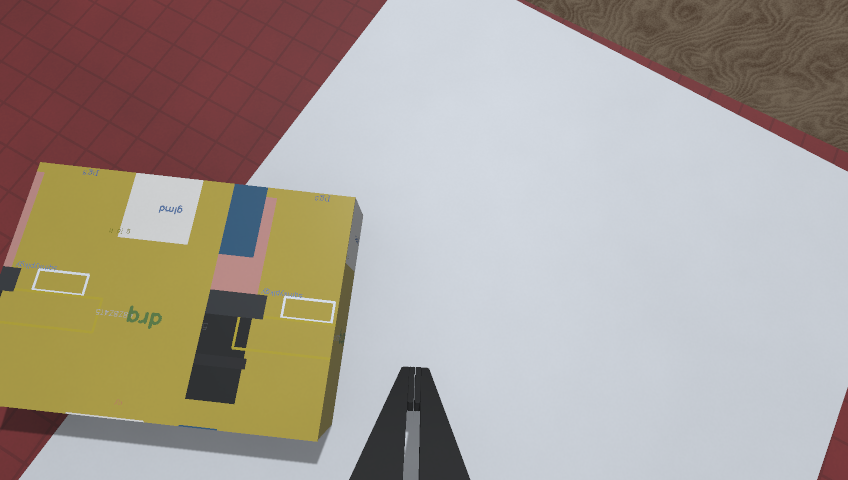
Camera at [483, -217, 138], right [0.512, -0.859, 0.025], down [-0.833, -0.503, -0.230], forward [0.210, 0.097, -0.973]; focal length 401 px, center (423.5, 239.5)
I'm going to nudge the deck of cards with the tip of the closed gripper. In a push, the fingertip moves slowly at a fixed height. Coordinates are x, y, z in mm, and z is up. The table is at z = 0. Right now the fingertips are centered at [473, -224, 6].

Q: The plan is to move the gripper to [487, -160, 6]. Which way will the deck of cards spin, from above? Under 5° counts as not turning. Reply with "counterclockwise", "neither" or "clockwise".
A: counterclockwise

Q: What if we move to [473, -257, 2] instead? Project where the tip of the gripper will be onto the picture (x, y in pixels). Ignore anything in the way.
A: [505, 426]

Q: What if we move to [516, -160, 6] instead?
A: [323, 164]
